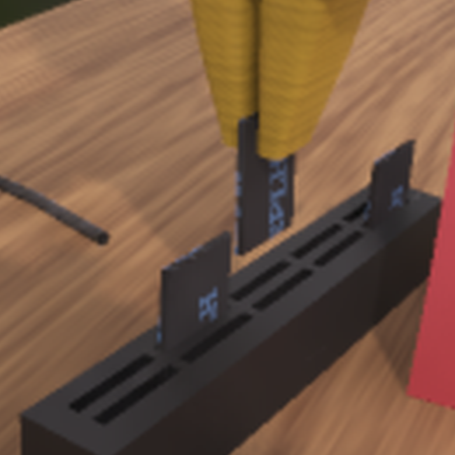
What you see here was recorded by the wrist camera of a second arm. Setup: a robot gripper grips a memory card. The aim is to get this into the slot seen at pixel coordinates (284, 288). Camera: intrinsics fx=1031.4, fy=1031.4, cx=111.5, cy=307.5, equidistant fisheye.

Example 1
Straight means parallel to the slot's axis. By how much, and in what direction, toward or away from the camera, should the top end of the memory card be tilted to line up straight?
4° toward the camera

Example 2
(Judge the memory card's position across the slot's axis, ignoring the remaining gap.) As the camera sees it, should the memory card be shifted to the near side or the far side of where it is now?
the near side

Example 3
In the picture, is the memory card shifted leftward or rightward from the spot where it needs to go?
It's shifted leftward.
